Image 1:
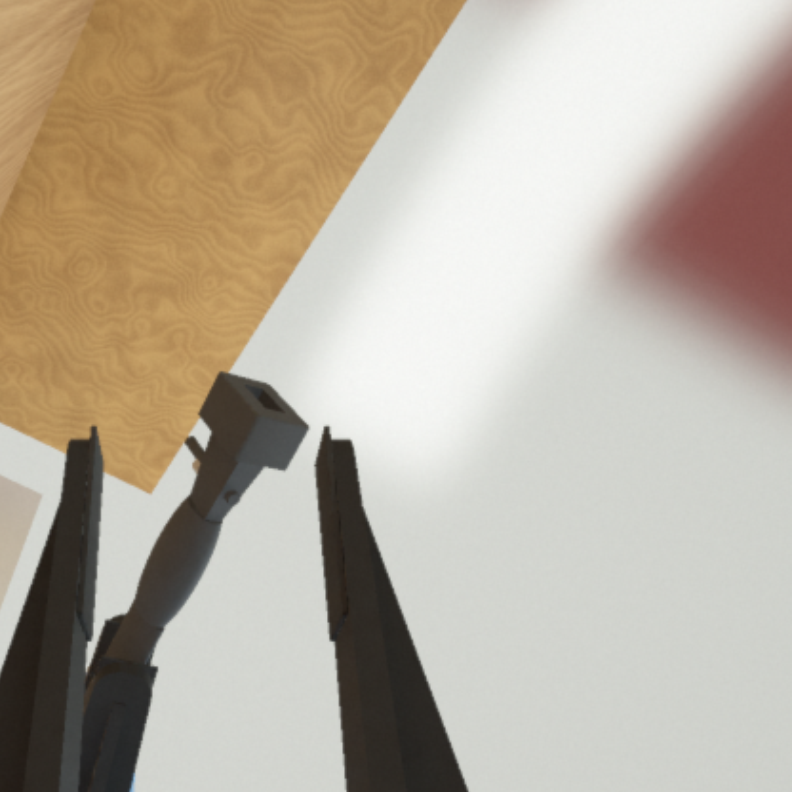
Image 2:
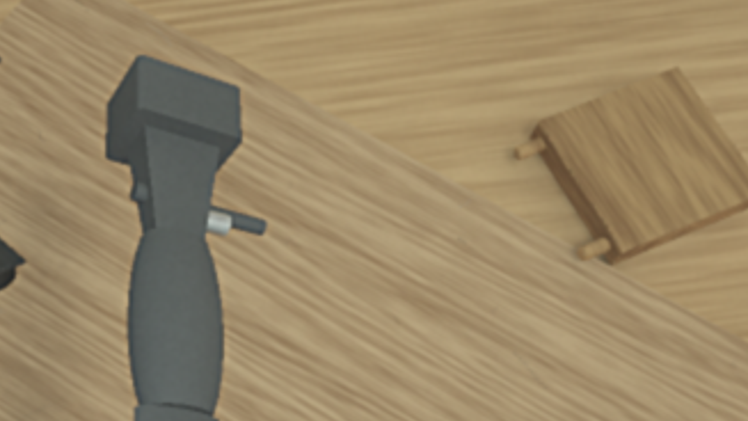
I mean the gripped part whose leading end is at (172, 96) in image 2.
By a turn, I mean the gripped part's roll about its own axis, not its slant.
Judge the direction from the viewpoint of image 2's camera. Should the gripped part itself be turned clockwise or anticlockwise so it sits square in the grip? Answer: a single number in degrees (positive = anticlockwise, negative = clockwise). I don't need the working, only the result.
25
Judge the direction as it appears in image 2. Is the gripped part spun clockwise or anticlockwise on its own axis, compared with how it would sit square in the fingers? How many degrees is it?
clockwise, 25 deg
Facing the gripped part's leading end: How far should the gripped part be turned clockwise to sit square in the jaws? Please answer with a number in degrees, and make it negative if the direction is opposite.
25
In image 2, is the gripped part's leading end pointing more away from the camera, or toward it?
away
